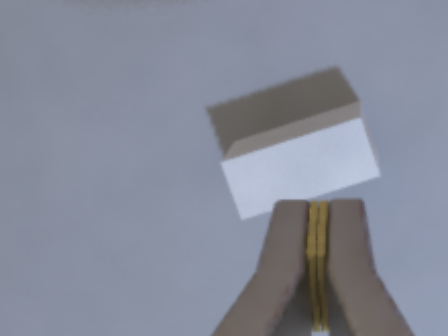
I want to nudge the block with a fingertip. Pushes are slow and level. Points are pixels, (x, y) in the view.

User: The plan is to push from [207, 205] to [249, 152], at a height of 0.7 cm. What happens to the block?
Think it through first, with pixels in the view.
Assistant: In the view, it goes mostly up.
The center of mass is at [303, 157]. Projected to the push's height, it's at [304, 152].
The push's line passes left of the center of mass.
Pushing up, left of the center of mass, turns it clockwise.
Answer: It slides, and turns clockwise by about 15° (seen from above).
